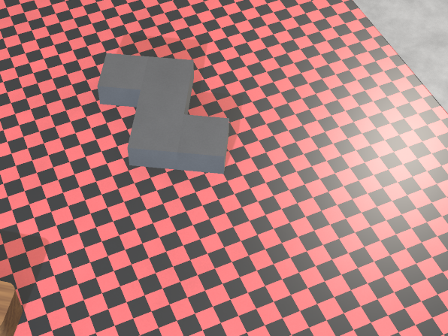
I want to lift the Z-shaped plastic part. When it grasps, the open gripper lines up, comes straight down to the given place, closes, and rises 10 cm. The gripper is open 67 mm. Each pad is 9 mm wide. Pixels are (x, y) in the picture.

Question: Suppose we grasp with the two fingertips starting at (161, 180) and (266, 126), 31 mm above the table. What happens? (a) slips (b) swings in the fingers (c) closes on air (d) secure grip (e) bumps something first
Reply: c
